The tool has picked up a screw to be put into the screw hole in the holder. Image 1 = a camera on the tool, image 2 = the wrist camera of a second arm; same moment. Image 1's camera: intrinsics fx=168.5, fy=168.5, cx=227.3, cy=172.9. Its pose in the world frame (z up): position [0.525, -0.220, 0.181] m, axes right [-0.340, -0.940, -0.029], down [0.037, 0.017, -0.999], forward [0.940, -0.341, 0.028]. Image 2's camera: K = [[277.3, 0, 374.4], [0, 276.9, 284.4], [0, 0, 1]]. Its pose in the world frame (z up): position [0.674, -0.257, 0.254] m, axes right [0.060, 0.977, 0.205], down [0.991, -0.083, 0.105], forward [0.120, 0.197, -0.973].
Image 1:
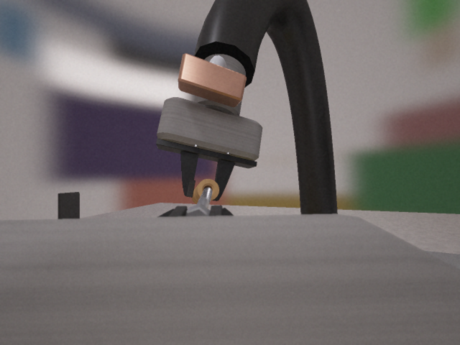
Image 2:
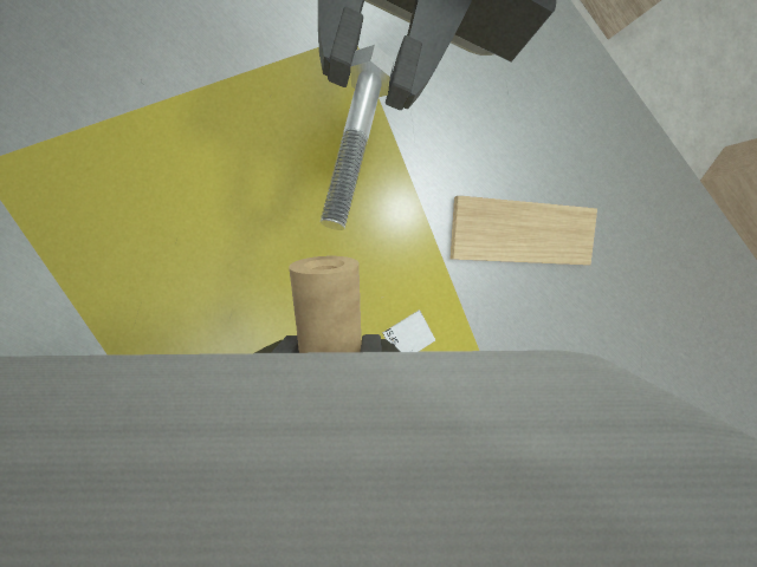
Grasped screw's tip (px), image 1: (207, 191)
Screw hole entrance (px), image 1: (208, 189)
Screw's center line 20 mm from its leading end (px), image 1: (205, 199)
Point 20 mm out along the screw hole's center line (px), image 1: (214, 185)
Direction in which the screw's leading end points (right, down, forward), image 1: [-0.02, -0.16, 0.99]
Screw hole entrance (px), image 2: (324, 264)
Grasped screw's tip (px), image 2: (332, 225)
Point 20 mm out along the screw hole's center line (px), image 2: (319, 192)
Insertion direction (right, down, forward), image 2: [0.01, 0.94, 0.34]
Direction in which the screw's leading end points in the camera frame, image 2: [-0.22, 0.97, -0.13]
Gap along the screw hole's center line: 10.6 mm
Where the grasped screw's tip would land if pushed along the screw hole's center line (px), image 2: (334, 260)
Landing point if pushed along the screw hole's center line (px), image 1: (205, 193)
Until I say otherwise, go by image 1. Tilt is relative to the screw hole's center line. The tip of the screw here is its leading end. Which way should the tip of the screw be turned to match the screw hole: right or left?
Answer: Left
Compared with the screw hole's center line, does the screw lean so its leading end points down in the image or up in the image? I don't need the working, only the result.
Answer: Up
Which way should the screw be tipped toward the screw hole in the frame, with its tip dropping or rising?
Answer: dropping
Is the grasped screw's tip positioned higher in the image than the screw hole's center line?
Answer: No
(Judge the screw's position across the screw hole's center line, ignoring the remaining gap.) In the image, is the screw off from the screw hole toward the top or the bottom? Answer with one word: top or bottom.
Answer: bottom
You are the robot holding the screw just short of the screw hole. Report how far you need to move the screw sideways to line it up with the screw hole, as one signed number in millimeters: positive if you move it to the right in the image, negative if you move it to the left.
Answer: +2.8 mm
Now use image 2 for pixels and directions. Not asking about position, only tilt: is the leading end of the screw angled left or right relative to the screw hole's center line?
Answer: Left
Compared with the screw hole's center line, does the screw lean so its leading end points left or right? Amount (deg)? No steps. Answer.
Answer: 18 deg left
